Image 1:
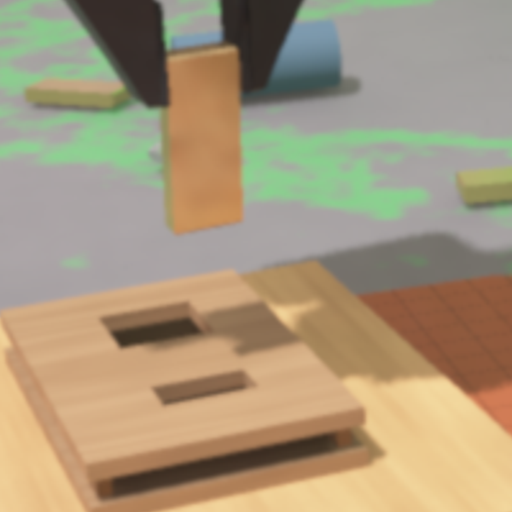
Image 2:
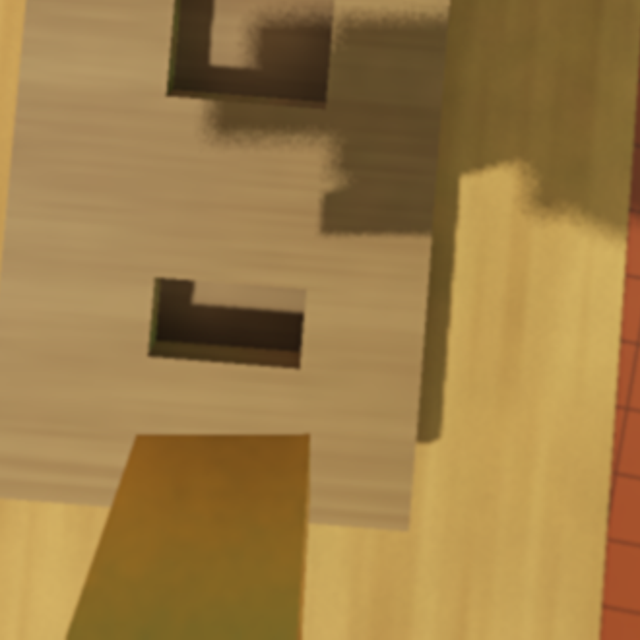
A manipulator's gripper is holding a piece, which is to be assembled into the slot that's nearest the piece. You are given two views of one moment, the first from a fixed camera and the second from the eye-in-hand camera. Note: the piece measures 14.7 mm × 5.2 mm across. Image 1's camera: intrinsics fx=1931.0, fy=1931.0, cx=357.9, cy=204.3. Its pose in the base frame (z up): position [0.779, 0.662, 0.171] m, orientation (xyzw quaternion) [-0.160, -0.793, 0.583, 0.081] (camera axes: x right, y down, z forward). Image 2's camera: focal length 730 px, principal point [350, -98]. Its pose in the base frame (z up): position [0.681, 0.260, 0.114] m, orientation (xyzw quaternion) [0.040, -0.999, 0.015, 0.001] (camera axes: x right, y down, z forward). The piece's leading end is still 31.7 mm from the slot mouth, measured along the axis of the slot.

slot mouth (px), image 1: [204, 387]
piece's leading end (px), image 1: [204, 224]
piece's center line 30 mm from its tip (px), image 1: [198, 84]
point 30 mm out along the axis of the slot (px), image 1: [191, 246]
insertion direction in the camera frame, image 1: [0.06, 0.95, 0.31]
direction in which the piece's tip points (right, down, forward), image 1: [0.00, 0.91, 0.42]
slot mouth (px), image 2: [227, 323]
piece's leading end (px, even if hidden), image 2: [225, 456]
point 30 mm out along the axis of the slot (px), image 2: [170, 510]
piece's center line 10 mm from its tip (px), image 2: [201, 574]
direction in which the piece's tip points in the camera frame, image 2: [0.00, -0.10, 1.00]
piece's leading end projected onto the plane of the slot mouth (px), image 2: [266, 276]
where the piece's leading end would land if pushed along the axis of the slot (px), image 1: [217, 371]
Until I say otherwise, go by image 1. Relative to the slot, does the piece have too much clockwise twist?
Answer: No.
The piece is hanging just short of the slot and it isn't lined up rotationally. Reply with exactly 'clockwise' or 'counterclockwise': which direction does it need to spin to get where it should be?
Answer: clockwise
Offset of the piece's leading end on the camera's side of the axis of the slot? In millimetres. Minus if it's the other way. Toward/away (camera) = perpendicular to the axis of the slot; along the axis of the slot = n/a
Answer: -7.2
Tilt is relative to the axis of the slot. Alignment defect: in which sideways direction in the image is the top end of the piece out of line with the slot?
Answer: Right
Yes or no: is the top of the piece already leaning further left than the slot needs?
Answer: no
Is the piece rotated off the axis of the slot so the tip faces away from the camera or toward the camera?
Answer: away
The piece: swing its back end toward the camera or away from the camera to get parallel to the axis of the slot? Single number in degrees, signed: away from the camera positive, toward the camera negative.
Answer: 7.0
